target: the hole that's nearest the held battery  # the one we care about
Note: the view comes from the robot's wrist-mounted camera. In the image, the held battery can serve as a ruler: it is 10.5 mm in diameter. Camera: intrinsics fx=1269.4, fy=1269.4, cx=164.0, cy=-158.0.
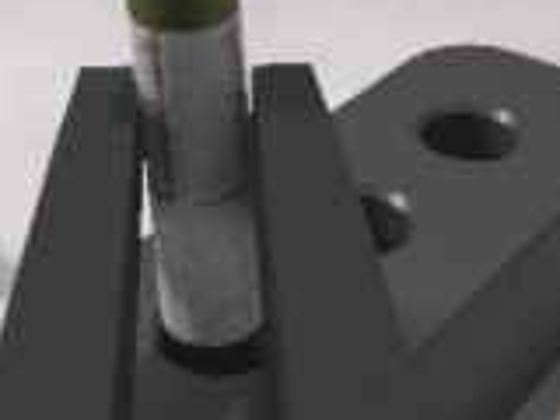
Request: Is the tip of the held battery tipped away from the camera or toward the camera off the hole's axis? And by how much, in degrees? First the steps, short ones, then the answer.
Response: If it were straight, the held battery would be seen about 51° from end-on
It's seen about 50° from end-on
Its upper end leans 51 - 50 = 1° toward the camera, so its tip points away from the camera
Answer: Away, 1 deg
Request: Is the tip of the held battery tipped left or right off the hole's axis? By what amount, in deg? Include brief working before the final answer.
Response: Tip at (213, 312)
30 mm back along its center line: (188, 50)
If it were straight, that would be at (203, 49)
The difference has a component of 15.3 px left
At about 10.67 px/mm, that's 15.3 / 10.67 = 1.4 mm
Its upper end leans asin(1.4 / 30) = 3° that way, so its tip points right
Answer: Right, 3 deg
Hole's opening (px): (219, 327)
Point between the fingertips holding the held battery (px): (196, 119)
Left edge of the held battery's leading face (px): (164, 316)
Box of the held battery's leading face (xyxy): [164, 280, 263, 348]
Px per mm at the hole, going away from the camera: 6.8
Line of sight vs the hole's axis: 50 deg
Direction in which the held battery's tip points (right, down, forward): [0.09, 0.94, 0.33]
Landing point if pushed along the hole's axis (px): (214, 326)
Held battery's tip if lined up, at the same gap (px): (218, 314)
